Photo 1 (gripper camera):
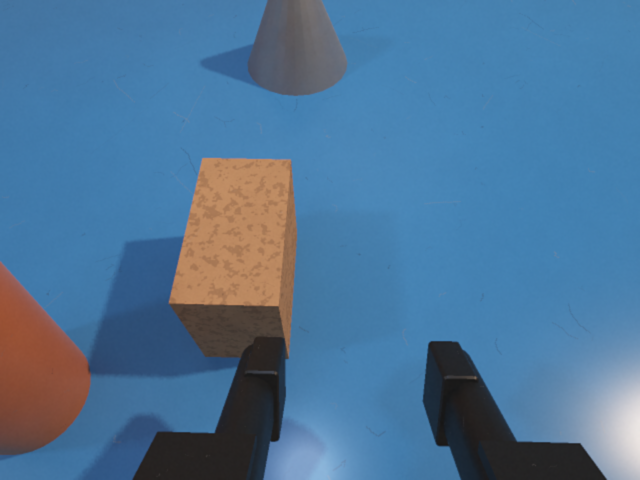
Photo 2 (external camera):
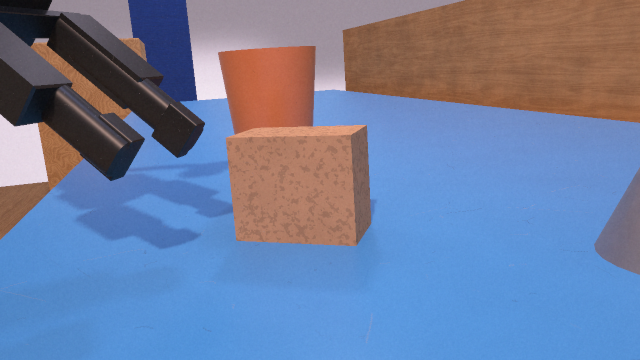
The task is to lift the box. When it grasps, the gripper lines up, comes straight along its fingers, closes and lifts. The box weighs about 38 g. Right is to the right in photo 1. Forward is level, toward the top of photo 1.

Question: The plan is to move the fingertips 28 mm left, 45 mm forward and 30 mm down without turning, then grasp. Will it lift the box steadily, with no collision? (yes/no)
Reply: no
